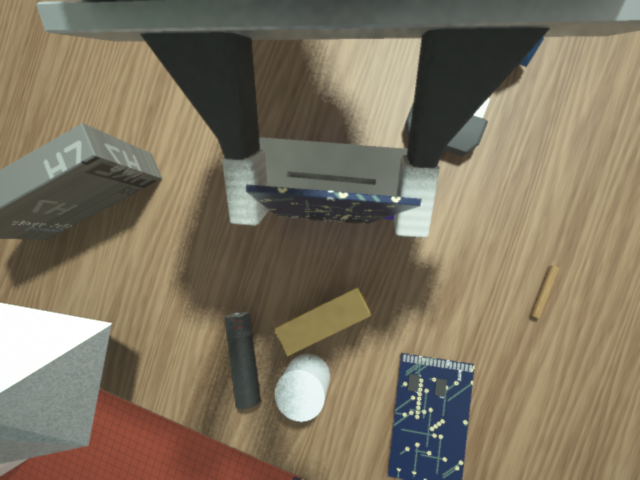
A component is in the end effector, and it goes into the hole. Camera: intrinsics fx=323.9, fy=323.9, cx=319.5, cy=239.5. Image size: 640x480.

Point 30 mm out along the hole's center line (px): (321, 159)
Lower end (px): (323, 218)
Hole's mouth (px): (330, 178)
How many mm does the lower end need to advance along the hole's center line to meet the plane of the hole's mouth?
Can't tell exactly from nearly end-on: roughly 0 to 9 mm. A side view would settle it.
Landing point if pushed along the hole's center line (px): (324, 219)
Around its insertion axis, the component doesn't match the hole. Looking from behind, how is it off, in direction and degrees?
Counter-clockwise by 2°
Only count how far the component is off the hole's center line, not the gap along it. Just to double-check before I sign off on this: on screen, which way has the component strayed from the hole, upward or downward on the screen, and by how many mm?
Downward, 17.7 mm
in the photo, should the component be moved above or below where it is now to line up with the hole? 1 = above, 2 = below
1
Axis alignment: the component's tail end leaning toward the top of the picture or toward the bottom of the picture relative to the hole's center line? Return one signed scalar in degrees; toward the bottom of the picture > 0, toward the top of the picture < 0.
1
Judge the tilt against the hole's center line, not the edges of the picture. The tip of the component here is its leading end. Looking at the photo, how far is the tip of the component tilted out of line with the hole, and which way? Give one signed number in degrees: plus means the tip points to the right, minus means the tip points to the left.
-9°
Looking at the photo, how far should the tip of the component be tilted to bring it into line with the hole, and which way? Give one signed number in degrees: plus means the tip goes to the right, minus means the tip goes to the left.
9°
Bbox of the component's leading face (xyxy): [278, 212, 368, 223]
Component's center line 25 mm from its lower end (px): (325, 212)
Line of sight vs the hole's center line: 14°
